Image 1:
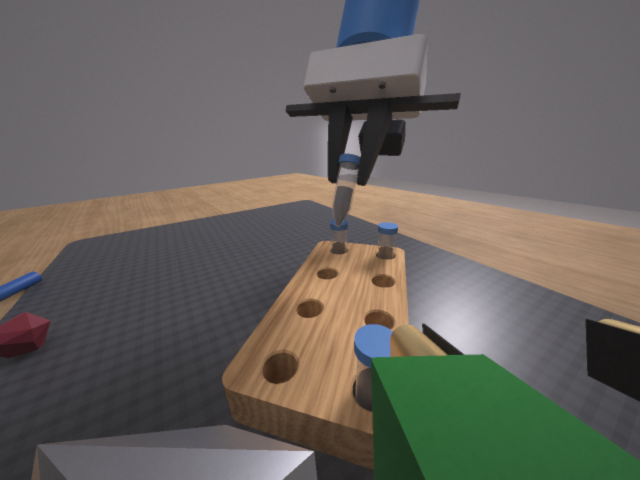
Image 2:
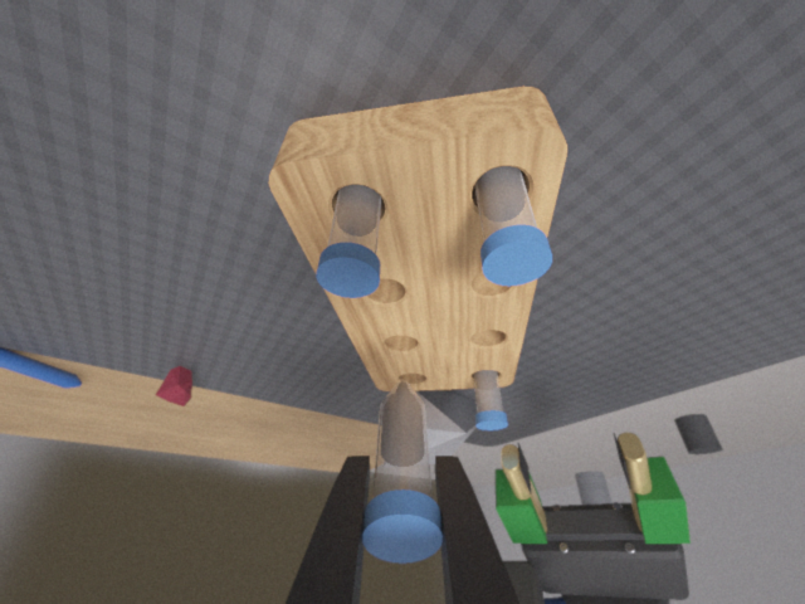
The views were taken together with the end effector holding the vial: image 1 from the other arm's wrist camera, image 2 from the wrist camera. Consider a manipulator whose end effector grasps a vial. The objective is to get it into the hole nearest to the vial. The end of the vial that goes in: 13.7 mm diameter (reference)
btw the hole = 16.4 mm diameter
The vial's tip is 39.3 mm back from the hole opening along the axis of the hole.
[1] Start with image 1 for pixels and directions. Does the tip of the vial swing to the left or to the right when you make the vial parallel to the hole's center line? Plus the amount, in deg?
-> Right, 12°
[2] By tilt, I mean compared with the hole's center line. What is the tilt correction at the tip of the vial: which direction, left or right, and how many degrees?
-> Right, 12°
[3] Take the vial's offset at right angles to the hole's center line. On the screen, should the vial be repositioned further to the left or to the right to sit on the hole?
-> It should be repositioned further to the left.
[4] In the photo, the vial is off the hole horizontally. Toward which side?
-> The right side
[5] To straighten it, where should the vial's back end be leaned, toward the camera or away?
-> It should be leaned toward the camera.
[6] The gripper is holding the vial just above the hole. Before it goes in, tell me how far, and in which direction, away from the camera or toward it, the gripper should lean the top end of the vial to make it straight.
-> 26 degrees, toward the camera
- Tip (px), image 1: (337, 226)
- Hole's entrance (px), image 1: (327, 273)
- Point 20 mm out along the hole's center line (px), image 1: (326, 250)
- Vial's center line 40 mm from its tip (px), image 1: (348, 171)
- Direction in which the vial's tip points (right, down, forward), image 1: [-0.19, 0.98, -0.03]
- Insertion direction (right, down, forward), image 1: [0.03, 0.92, 0.40]
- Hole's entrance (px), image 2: (385, 293)
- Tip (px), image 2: (402, 383)
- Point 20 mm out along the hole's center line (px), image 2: (382, 336)
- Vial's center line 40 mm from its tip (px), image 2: (402, 496)
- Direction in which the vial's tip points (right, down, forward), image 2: [0.00, -0.44, 0.90]
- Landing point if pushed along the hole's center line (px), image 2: (404, 289)
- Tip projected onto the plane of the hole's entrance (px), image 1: (337, 273)
